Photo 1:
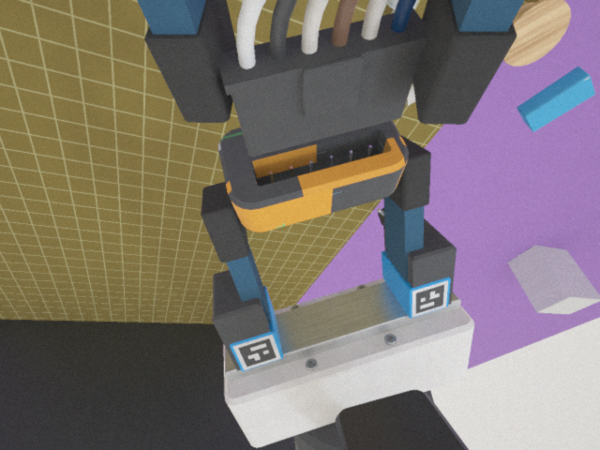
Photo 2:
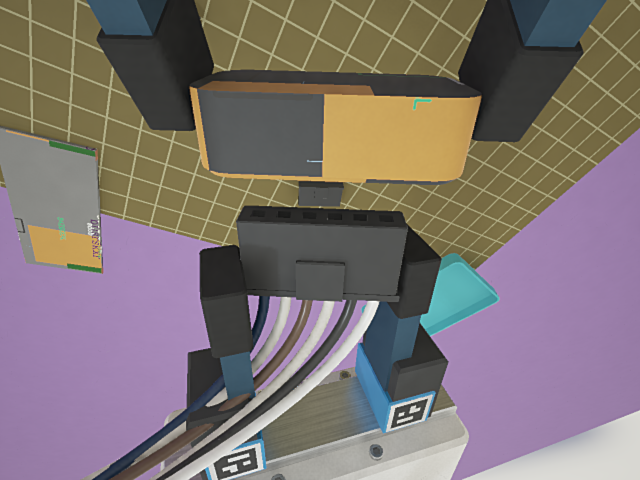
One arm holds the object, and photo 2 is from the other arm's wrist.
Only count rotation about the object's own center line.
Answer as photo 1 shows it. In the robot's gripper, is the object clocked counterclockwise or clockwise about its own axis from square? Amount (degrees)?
19° counterclockwise

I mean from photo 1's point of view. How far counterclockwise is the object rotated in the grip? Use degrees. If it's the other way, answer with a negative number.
19
